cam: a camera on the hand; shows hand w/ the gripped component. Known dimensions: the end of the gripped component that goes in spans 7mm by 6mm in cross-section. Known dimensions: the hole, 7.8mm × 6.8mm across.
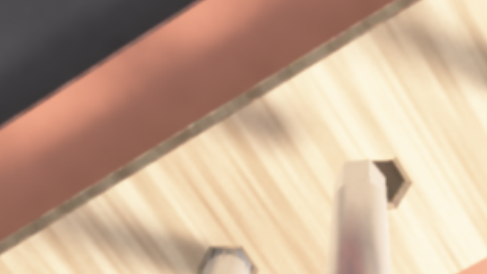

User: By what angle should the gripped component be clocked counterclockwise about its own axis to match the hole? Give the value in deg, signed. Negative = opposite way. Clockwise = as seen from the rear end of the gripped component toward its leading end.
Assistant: -7
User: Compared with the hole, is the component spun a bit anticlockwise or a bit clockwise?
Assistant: anticlockwise
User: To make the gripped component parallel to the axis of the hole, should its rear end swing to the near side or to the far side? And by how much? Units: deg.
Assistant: Far side, 1°
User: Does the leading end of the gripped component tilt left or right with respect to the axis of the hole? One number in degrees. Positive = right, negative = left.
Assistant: 1
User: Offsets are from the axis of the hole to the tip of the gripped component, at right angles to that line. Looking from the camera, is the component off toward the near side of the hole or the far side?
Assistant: Near side
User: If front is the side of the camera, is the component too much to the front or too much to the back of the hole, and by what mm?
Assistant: Too much to the front, 4.3 mm.
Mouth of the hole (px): x=379, y=183
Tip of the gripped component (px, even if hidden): x=359, y=180
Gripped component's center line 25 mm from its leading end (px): x=358, y=253
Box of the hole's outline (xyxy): [354, 161, 404, 205]
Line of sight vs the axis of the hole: 21°
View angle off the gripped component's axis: 19°
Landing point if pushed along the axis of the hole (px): x=358, y=157
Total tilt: 2°
